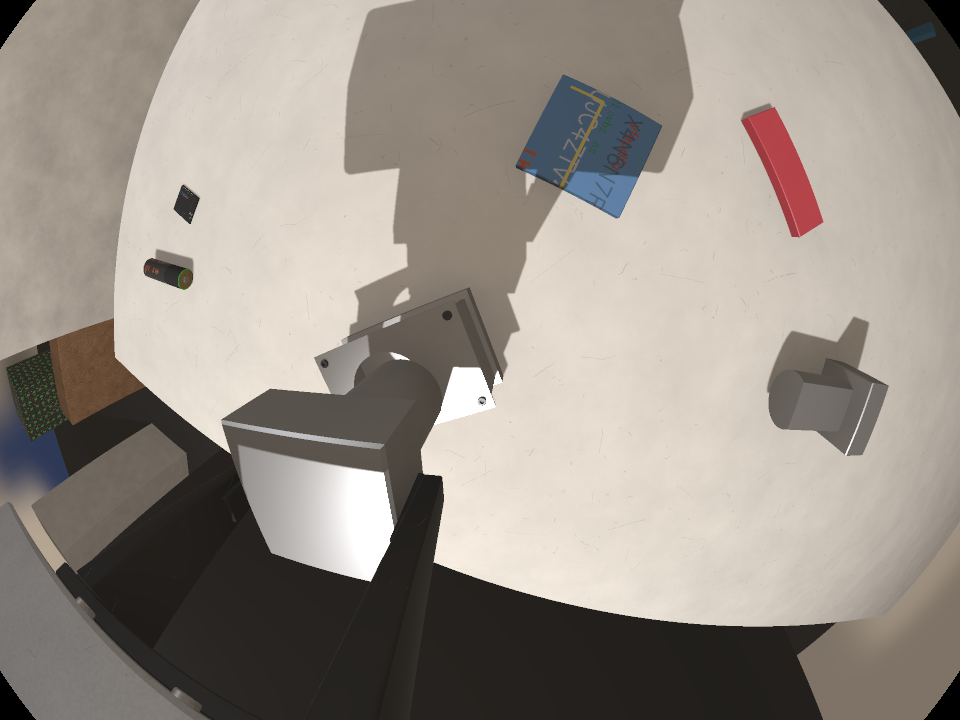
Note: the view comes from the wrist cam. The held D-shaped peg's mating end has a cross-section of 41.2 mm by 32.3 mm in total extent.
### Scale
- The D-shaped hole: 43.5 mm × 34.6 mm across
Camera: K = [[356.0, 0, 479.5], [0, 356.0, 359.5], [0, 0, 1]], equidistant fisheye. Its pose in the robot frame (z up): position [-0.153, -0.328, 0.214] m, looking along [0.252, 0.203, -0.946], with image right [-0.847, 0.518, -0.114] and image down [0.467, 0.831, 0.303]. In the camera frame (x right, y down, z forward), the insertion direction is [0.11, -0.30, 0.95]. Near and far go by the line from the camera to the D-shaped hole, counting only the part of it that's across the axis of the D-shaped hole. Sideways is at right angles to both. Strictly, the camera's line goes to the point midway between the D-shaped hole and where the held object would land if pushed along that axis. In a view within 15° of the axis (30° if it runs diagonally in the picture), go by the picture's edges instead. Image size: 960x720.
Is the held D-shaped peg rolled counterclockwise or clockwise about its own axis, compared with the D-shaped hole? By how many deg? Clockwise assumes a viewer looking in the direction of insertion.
Clockwise, 21°
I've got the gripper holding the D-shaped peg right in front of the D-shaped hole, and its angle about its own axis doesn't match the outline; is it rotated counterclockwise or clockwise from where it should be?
It's rotated 21° clockwise from where it should be.
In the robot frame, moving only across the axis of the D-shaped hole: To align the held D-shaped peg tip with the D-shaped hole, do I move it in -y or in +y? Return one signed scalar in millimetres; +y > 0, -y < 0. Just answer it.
-6
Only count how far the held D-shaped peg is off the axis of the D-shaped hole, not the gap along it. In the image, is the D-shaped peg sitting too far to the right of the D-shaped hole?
Yes
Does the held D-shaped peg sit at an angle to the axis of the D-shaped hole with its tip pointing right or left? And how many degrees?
Right, 1°
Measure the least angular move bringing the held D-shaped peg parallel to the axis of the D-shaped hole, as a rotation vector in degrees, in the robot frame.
[-1, 0, 0]
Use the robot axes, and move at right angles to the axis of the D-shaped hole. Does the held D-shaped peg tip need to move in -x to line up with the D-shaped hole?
No
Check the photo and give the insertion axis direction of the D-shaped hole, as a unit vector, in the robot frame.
[0.00, 0.00, -1.00]
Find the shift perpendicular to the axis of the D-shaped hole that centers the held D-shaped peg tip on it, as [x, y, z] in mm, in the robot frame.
[6.5, -5.9, 0.0]
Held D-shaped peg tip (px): [404, 396]
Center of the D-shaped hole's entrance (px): [390, 390]
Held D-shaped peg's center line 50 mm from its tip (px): [365, 444]
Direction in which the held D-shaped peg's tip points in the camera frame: [0.12, -0.30, 0.95]
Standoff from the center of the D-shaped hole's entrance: 3 mm
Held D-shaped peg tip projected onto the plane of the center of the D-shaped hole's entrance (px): [405, 394]
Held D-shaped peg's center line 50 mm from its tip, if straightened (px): [366, 445]
